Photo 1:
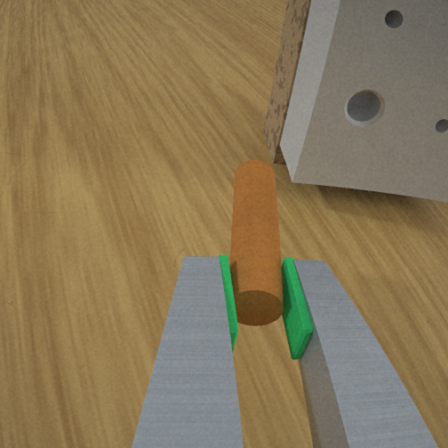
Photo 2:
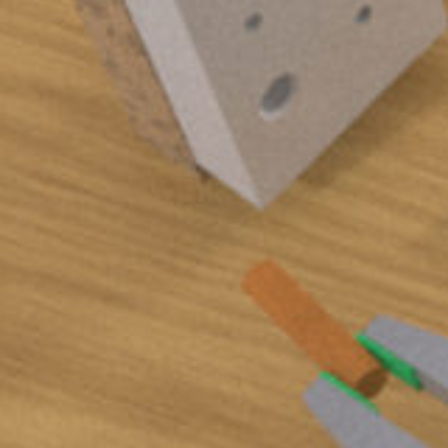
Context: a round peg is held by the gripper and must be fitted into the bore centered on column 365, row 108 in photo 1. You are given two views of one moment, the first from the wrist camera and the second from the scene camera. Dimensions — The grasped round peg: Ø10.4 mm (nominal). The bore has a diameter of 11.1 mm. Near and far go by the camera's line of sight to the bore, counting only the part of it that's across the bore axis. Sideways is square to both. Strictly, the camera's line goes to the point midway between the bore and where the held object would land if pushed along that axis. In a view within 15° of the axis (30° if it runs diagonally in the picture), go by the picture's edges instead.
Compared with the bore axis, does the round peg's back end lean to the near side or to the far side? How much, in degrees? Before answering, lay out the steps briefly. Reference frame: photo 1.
Tip at (254, 176)
30 mm back along its center line: (255, 258)
If it were straight, that would be at (274, 268)
The difference has a component of 14.4 px to the near side
At about 3.26 px/mm, that's 14.4 / 3.26 = 4.4 mm
Its back end leans asin(4.4 / 30) = 8° that way, so its tip points to the far side
Answer: near side, 8°
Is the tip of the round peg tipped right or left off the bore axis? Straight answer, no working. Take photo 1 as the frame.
right
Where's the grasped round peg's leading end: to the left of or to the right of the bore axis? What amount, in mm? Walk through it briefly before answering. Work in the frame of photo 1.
Tip at (254, 176), bore at (365, 108)
Gap along the axis ≈ 23.5 mm
Pushed straight in, it lands at (243, 128)
Its miss has a component of 119.7 px left
Scale that way ≈ 3.28 px/mm
Offset = 119.7 / 3.28 = 36.5 mm
Answer: left, 36.5 mm
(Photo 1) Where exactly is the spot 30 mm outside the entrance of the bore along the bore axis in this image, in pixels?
(404, 169)
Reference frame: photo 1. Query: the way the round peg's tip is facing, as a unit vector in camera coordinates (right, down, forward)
[0.14, -0.79, 0.60]
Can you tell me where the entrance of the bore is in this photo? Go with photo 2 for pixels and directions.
(280, 96)
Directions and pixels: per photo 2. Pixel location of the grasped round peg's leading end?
(259, 276)
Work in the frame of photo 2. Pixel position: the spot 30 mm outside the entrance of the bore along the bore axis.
(371, 161)
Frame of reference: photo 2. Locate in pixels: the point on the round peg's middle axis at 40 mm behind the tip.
(362, 377)
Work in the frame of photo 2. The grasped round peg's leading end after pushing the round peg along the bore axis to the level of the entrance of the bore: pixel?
(189, 224)
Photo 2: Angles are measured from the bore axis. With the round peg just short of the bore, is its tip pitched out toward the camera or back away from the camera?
Back away from the camera
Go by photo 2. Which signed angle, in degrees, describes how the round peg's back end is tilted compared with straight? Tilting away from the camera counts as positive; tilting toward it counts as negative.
-7°
